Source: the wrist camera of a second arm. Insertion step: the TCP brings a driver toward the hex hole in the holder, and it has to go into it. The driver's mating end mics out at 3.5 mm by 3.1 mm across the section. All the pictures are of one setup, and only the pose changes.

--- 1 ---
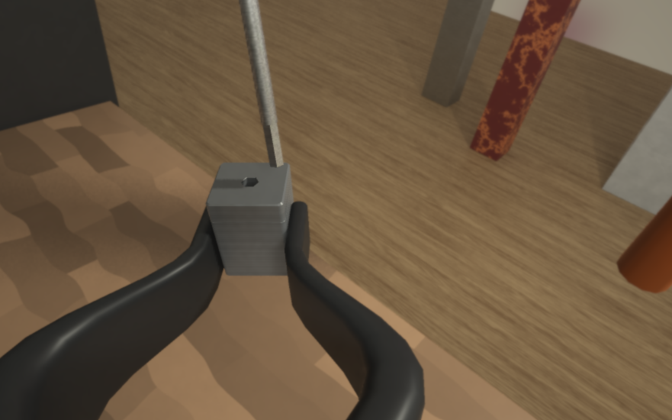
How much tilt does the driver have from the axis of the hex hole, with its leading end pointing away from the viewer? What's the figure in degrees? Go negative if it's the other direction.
-11
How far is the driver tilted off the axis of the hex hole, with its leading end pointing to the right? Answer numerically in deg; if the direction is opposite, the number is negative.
2
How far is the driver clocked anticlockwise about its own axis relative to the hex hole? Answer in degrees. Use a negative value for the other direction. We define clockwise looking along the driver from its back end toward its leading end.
-18
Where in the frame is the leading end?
(276, 164)
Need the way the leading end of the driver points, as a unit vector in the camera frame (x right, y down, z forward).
[0.07, 0.85, 0.53]

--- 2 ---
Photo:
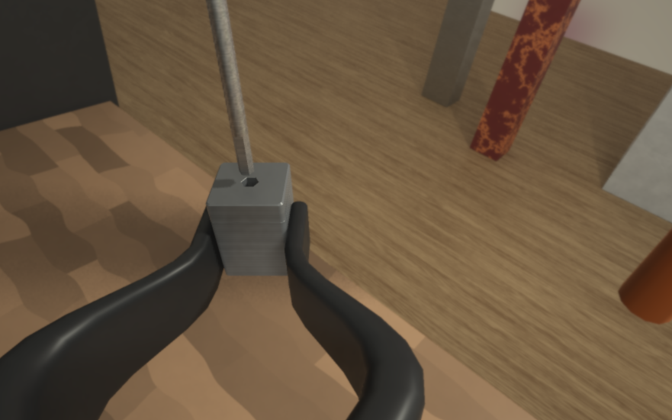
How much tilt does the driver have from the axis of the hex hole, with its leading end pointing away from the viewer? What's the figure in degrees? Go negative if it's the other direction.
-2
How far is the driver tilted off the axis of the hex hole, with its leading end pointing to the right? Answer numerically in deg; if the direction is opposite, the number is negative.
0
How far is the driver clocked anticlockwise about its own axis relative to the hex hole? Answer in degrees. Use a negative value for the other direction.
0
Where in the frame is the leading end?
(246, 171)
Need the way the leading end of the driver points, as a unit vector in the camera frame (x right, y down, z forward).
[0.00, 0.76, 0.65]

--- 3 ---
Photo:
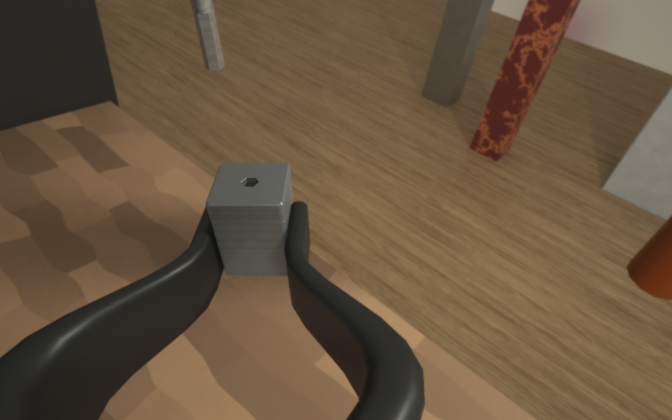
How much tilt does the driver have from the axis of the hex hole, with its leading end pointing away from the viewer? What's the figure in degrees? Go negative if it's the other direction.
0
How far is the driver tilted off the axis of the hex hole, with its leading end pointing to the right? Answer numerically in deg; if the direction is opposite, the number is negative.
0
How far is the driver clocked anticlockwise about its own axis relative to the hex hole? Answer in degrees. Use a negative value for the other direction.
11
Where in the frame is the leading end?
(215, 68)
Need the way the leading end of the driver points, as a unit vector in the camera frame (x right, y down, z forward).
[0.00, 0.74, 0.67]

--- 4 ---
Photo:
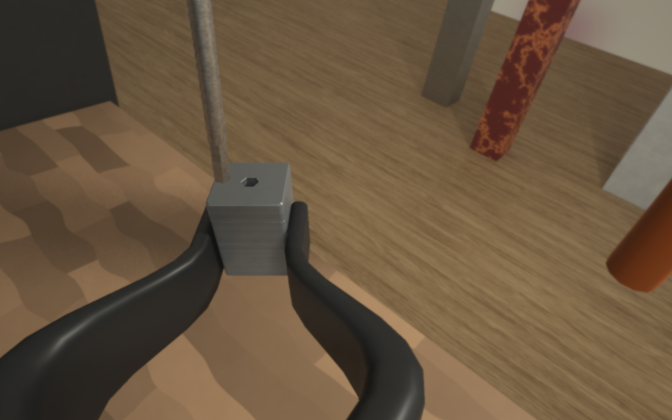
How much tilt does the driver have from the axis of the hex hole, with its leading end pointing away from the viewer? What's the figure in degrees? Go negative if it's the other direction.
5
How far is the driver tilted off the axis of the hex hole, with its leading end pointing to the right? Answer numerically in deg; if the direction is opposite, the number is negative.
-5
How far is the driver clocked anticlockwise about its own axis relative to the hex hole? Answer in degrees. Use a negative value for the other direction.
-8
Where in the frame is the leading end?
(222, 179)
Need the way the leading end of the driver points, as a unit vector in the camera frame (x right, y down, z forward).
[-0.10, 0.70, 0.71]

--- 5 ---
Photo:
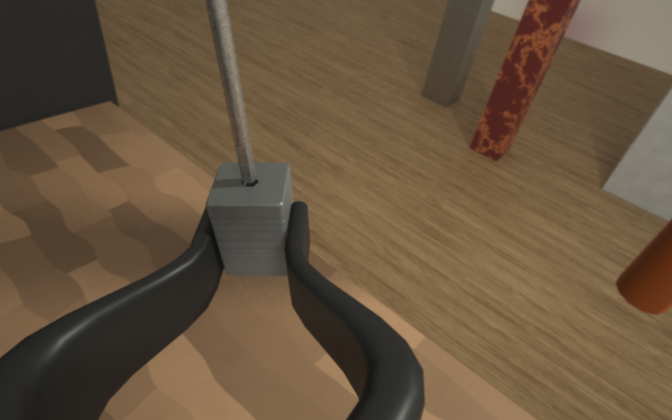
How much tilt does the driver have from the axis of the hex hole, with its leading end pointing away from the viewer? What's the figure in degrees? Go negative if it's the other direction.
0
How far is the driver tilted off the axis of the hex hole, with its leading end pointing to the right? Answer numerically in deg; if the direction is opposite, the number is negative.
0
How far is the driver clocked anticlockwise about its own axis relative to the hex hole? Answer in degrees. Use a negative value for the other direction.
0
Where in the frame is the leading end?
(249, 179)
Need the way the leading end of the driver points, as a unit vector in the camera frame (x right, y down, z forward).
[0.00, 0.74, 0.67]

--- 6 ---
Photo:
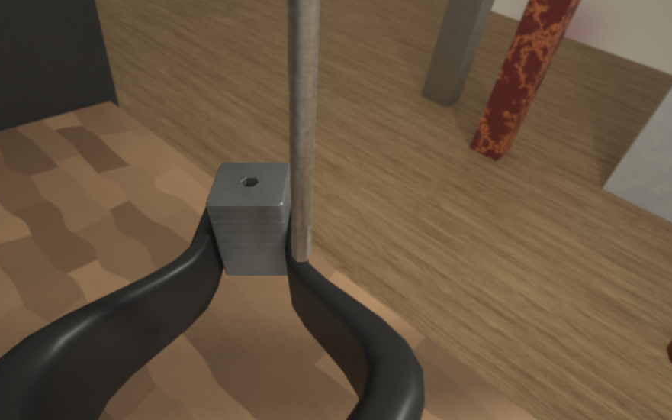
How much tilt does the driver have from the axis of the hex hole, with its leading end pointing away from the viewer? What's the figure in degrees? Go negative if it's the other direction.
7
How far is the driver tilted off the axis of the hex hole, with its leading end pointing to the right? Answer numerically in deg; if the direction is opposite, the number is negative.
-3
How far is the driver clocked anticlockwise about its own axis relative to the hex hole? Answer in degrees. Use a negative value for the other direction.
8
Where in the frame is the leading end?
(301, 255)
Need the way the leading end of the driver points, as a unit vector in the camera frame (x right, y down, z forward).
[-0.08, 0.66, 0.74]

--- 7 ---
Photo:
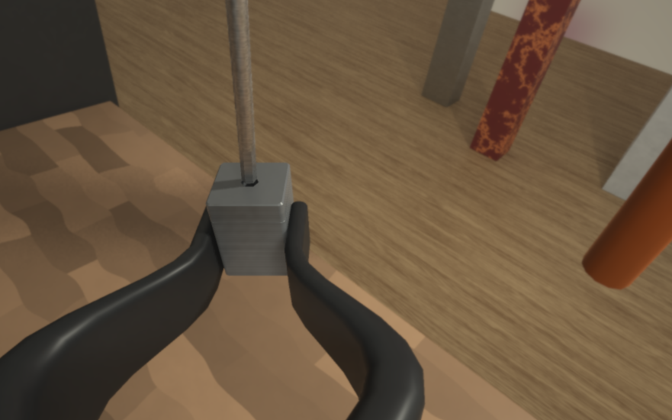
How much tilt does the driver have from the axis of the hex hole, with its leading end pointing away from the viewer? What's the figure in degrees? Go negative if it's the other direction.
10
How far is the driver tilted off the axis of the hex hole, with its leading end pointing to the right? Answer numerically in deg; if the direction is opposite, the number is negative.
-5
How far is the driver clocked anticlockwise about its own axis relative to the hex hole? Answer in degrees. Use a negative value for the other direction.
9
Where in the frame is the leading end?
(249, 179)
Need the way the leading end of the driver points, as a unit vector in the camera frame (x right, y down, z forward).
[-0.12, 0.63, 0.76]

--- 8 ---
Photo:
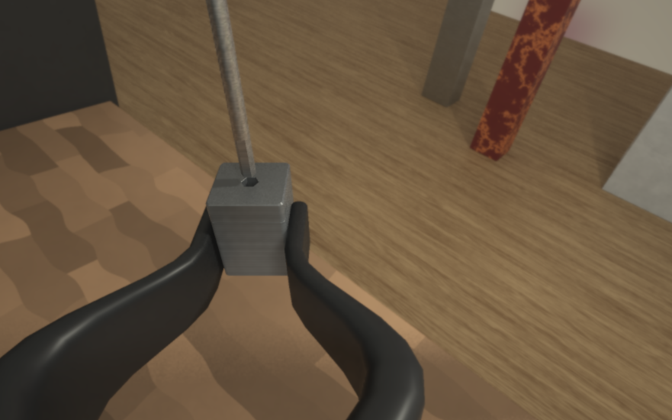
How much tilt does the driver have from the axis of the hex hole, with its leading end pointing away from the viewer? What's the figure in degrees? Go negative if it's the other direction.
0
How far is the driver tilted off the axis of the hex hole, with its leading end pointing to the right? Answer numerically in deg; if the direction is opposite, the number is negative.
0
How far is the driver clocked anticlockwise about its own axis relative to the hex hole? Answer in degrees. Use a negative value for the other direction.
2
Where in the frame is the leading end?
(248, 174)
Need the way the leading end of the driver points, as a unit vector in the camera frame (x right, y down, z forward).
[0.00, 0.74, 0.67]
